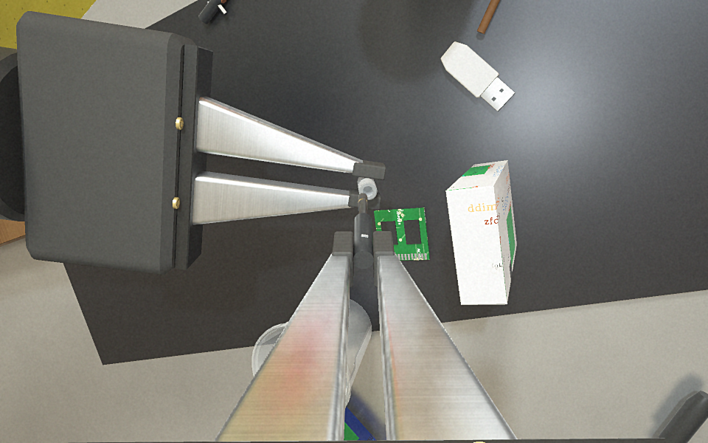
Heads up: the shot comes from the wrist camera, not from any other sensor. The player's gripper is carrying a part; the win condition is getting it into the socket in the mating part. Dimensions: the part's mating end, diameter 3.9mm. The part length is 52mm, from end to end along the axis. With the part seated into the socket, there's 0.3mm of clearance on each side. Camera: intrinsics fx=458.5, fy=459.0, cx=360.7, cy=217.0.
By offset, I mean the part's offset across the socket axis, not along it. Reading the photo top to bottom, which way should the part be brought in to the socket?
Toward the top

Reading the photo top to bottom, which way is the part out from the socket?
Toward the bottom

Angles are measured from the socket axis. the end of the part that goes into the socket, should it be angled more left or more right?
left

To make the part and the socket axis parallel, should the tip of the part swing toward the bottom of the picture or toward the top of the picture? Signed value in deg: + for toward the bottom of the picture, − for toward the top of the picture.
10

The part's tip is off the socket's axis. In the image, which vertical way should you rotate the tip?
Down

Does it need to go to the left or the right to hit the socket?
right

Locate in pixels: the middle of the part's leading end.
[362, 197]

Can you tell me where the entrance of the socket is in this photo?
[368, 191]

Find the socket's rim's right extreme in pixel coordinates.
[373, 191]

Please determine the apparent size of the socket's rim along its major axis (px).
10

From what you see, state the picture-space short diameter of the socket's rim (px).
10

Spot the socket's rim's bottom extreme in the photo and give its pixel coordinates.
[368, 196]

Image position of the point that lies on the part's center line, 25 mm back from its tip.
[363, 223]

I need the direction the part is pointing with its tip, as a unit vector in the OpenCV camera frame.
[0.00, -0.42, 0.91]

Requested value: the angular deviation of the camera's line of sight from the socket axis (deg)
12

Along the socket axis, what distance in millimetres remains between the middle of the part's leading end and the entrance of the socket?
Unclear from nearly end-on: about 0 to 13 mm. A side view would help.

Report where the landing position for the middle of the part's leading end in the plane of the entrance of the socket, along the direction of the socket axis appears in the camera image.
[362, 194]
